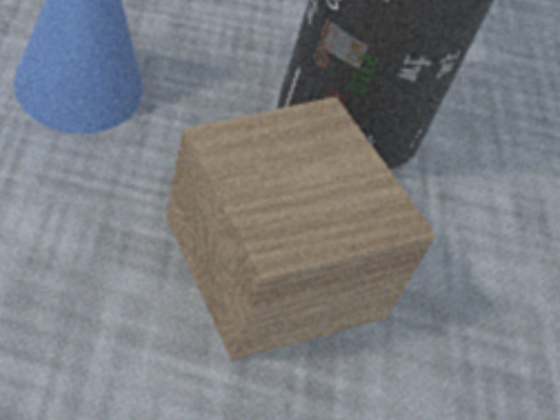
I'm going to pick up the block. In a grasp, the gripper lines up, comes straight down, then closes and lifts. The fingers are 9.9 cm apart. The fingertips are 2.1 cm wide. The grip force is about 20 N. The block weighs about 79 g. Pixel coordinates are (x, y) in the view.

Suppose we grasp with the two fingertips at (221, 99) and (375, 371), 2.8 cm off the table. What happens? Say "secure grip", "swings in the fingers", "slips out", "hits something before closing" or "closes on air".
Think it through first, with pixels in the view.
Way in: clear.
The fingers overlap it by 1.9 cm from their tips.
Width at the pads: 5.2 cm
Once gripped, the pads press on it head-on.
Weight: about 79 g
Center of mass: (285, 224), 0.1 cm horizontally from the middle of where it's gripped
The pads can hold that.
Answer: secure grip
